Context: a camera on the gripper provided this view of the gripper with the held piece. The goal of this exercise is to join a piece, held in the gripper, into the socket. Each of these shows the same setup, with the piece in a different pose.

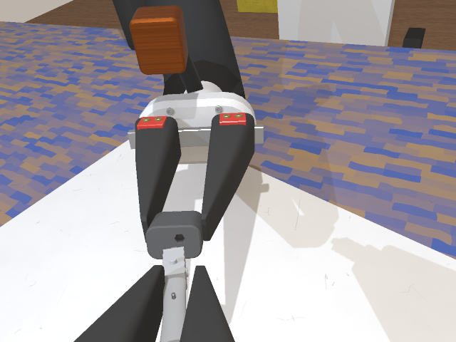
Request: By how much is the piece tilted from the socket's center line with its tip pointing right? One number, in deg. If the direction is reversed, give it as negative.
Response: -8.3
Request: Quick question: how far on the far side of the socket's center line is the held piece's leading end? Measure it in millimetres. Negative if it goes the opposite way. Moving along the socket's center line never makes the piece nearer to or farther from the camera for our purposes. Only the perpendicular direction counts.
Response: -1.8
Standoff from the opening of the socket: 13.4 mm

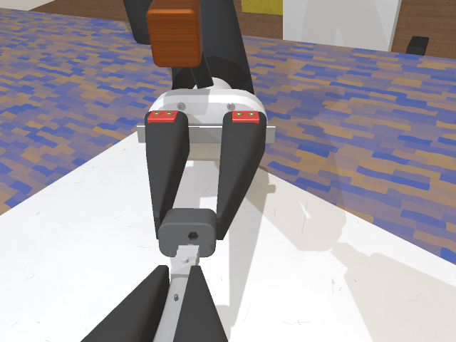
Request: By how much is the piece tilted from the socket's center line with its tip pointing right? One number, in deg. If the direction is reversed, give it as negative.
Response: 0.0
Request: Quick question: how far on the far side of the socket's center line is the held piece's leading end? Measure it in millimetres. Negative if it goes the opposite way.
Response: 0.0
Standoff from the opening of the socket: 9.1 mm

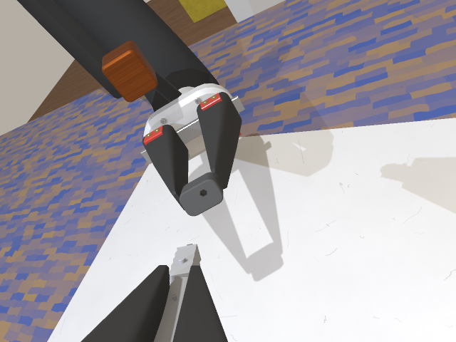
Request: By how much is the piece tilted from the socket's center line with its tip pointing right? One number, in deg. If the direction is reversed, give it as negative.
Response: 1.9
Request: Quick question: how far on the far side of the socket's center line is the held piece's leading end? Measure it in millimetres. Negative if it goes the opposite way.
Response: 1.7
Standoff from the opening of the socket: 61.0 mm
